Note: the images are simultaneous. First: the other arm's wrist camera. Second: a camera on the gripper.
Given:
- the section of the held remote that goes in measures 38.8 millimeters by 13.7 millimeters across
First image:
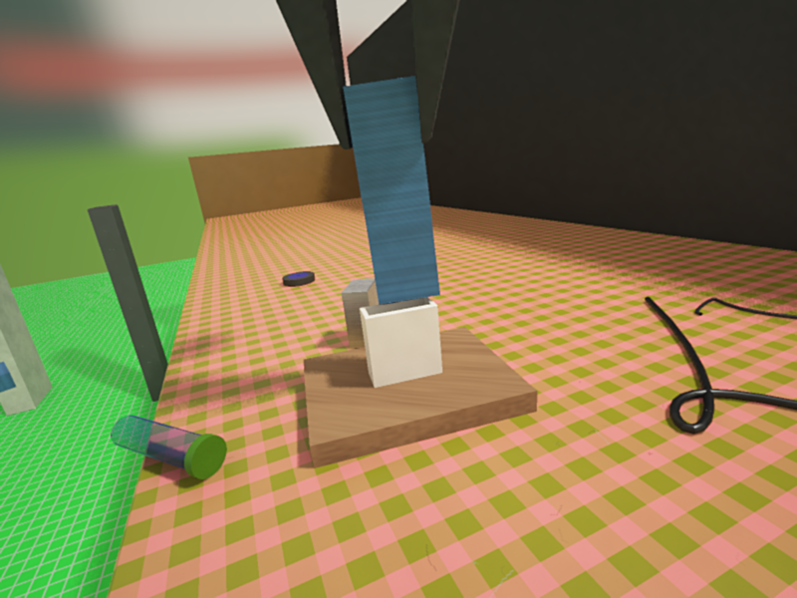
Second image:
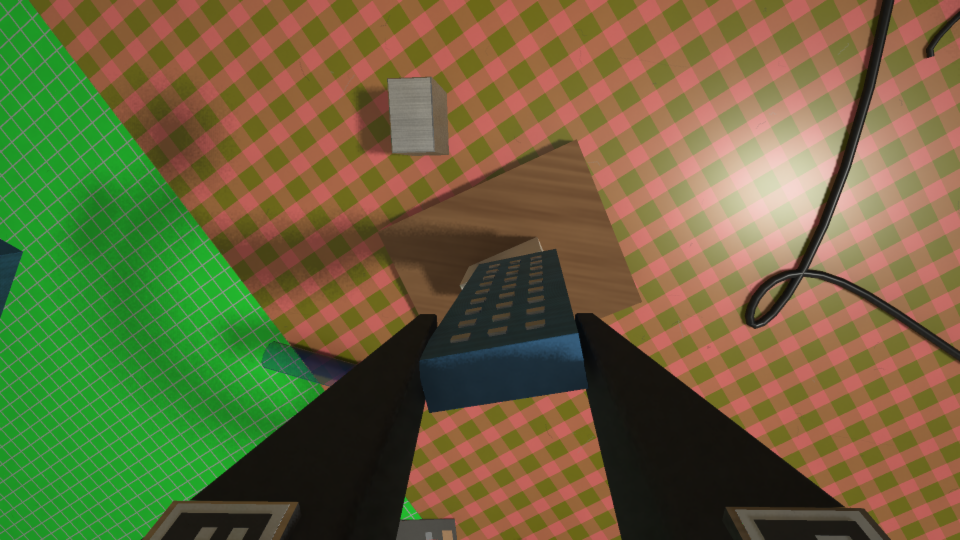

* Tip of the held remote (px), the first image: [408, 296]
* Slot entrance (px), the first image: [397, 306]
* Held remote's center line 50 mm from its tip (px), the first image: [397, 218]
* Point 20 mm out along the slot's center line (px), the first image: [394, 275]
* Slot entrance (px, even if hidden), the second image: [507, 285]
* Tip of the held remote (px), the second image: [519, 269]
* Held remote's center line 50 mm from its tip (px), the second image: [515, 295]
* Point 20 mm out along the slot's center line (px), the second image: [506, 296]
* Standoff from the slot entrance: 2.9 mm
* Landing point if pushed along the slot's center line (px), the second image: [519, 268]
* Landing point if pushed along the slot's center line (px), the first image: [409, 301]

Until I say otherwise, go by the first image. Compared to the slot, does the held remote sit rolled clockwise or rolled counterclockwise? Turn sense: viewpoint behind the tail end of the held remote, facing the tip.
Clockwise

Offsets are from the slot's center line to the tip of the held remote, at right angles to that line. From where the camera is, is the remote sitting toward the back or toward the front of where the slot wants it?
back

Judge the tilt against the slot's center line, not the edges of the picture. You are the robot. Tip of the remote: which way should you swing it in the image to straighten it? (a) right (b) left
b

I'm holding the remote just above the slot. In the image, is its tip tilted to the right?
Yes

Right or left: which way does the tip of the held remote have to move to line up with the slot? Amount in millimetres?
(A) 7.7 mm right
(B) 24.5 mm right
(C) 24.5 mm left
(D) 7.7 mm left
D

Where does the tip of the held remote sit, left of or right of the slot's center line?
Right

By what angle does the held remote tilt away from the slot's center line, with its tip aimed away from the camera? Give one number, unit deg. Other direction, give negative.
-1.2

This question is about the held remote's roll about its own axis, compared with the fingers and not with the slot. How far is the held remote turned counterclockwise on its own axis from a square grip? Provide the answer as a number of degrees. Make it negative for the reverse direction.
11.6
